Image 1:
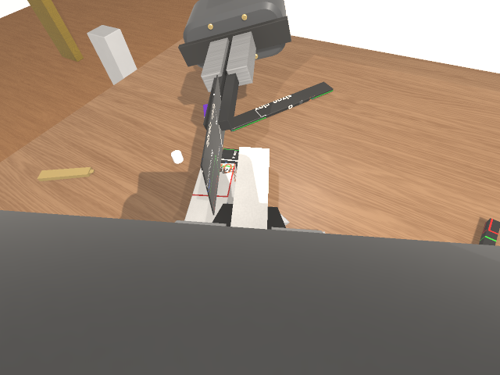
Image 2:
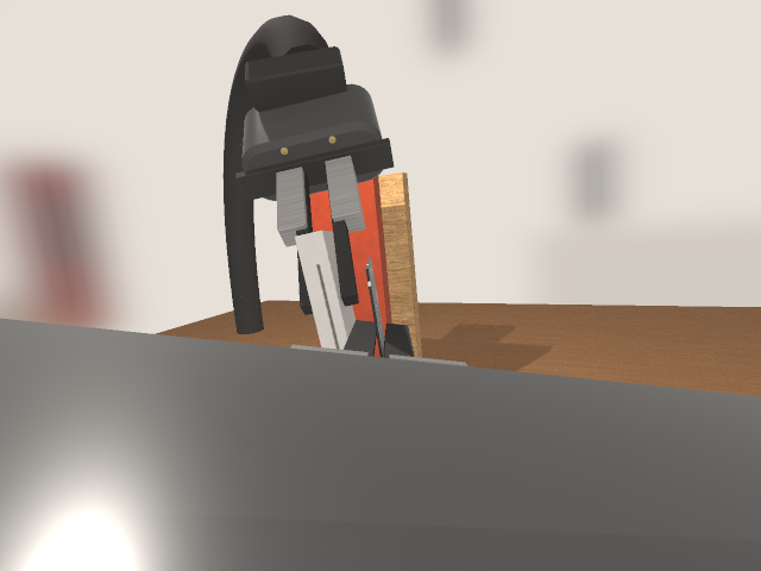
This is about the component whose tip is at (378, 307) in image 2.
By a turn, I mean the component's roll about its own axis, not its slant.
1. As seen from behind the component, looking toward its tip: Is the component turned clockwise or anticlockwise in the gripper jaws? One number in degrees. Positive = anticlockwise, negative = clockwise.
+15
